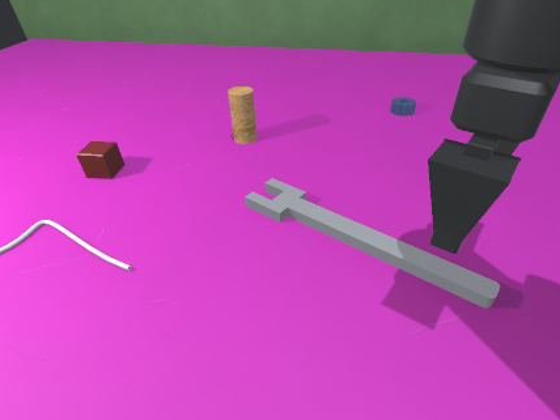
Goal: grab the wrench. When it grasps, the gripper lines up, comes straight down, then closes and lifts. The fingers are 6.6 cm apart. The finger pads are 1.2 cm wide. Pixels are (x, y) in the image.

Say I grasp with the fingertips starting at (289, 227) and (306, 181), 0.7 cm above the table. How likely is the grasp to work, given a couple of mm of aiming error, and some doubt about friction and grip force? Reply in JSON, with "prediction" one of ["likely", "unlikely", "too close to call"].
{"prediction": "too close to call"}
